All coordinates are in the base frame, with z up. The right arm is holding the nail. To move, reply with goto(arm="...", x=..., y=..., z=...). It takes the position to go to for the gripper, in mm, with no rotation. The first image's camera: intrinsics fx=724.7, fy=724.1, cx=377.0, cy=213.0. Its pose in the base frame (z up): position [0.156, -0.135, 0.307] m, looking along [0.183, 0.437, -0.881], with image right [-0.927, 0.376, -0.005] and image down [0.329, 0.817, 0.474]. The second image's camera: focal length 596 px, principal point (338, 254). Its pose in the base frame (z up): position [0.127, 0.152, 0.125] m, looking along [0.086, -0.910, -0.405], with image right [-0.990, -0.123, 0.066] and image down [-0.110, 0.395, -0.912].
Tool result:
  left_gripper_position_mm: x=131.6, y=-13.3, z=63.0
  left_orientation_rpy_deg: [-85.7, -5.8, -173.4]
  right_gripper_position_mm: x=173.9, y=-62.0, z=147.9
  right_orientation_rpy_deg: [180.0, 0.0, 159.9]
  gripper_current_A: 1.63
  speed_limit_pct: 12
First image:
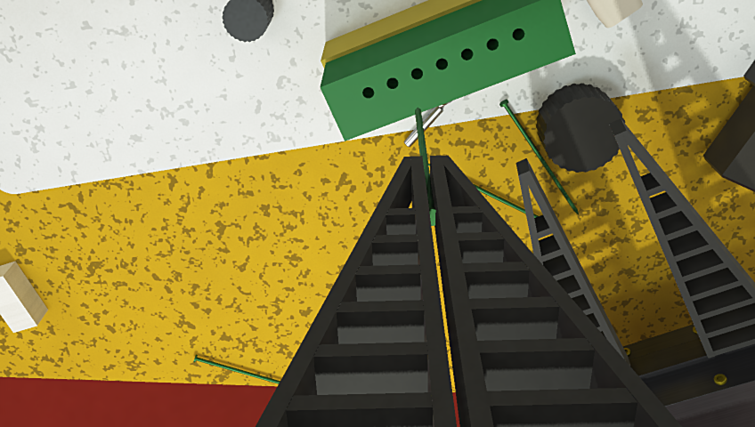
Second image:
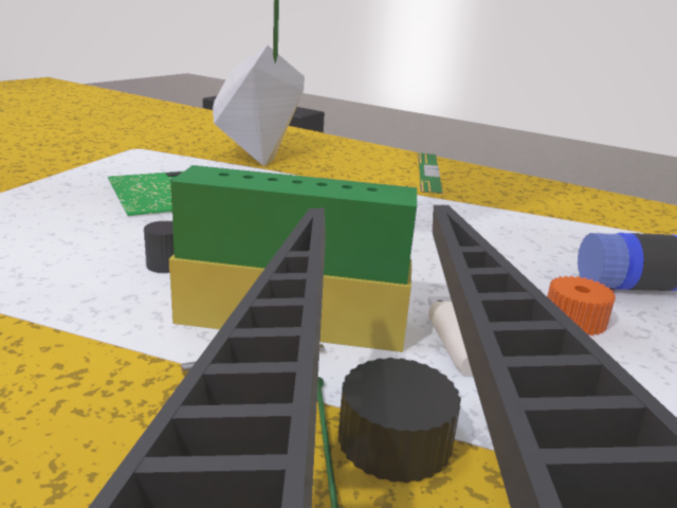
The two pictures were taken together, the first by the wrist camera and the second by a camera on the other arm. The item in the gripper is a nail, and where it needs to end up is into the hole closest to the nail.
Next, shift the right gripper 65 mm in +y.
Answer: goto(arm="right", x=173.9, y=3.0, z=147.9)
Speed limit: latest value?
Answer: 12%
